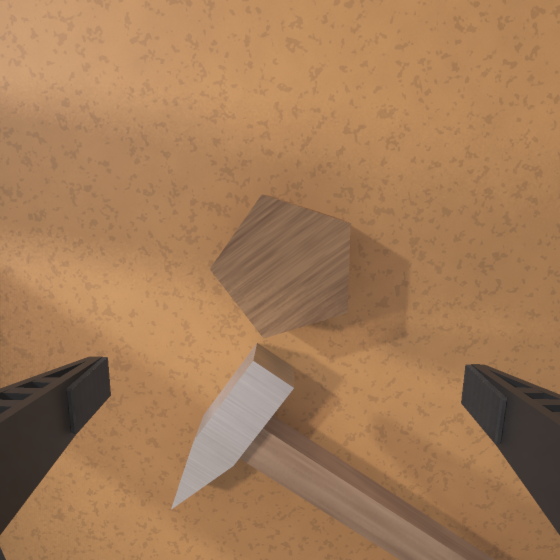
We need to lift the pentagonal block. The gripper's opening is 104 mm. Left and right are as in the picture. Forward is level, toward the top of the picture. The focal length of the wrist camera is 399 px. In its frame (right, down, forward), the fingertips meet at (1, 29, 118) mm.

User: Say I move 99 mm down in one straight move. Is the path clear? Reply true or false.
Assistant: false
